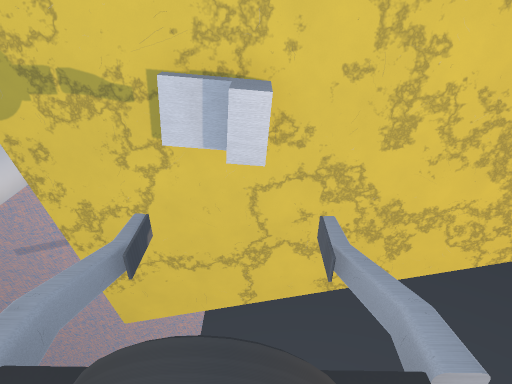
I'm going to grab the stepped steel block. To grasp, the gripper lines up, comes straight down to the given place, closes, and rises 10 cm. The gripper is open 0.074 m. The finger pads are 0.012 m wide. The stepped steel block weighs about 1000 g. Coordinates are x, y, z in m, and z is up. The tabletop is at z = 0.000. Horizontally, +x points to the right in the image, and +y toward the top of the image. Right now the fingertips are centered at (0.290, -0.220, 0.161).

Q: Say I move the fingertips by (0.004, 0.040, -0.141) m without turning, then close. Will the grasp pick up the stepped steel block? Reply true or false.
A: false
